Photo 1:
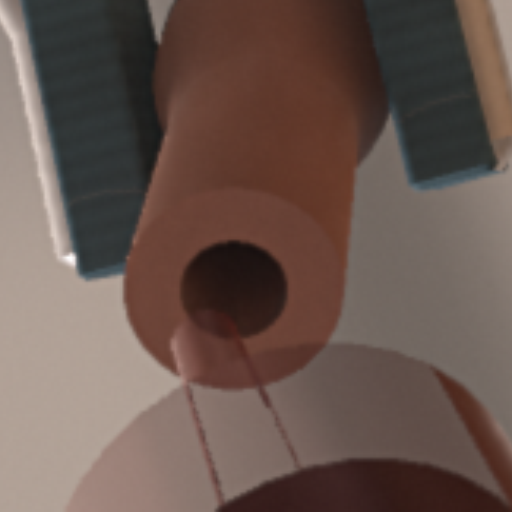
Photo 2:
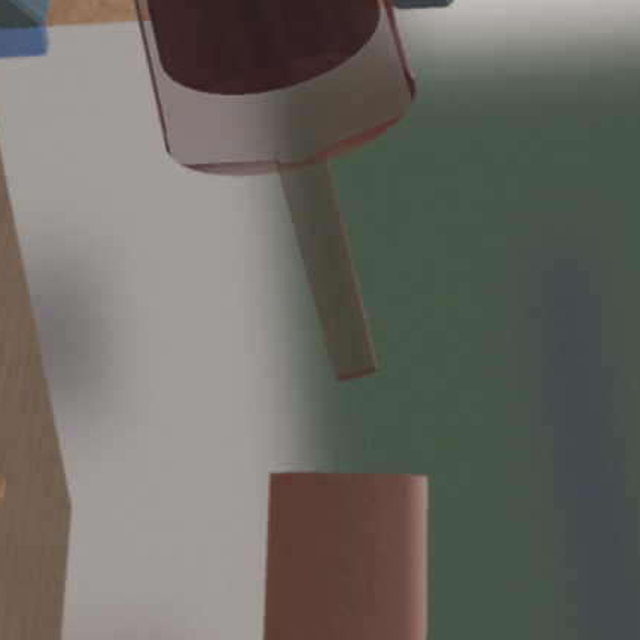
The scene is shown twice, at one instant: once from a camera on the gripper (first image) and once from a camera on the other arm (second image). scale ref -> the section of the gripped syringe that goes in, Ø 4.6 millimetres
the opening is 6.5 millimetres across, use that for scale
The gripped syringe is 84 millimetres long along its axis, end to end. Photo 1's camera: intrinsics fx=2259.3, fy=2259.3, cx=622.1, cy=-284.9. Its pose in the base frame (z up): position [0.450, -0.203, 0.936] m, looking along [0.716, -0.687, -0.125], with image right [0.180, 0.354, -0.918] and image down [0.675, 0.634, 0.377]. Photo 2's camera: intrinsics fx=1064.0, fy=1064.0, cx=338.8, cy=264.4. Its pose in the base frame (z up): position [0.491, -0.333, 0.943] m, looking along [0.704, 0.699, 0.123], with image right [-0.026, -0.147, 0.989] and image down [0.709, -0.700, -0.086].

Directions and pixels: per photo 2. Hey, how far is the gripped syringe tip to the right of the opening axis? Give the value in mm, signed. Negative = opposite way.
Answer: 0.5
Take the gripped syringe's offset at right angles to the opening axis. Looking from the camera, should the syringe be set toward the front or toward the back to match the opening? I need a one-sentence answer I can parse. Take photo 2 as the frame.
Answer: It should be set toward the back.
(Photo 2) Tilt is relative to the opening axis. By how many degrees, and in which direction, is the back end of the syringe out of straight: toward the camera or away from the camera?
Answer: 4°, away from the camera
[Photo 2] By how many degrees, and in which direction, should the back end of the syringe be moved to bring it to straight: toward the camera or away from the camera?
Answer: 4°, toward the camera
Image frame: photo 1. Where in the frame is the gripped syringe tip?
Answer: [205, 340]
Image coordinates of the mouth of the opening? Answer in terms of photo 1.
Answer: [234, 290]
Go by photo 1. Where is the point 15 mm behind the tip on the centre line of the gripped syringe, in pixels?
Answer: [256, 476]
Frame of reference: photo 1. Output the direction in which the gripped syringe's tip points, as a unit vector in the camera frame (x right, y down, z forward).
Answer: [-0.34, -0.20, 0.92]
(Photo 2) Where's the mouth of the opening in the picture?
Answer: [348, 475]
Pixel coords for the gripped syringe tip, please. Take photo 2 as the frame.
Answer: [356, 374]
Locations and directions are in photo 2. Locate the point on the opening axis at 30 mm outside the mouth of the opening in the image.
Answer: [355, 135]
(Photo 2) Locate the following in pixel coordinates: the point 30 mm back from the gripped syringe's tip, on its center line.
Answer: [276, 61]
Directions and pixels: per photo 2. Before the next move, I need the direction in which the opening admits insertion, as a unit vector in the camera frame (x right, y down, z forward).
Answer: [-0.02, 0.97, -0.22]
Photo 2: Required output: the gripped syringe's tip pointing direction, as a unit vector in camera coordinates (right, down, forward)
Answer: [0.24, 0.93, -0.28]
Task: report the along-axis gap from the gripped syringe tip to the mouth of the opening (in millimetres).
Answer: 8.3 mm
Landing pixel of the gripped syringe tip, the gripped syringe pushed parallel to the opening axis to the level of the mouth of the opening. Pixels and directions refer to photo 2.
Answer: [354, 475]
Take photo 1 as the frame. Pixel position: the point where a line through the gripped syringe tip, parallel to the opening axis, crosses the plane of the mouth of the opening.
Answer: [219, 272]
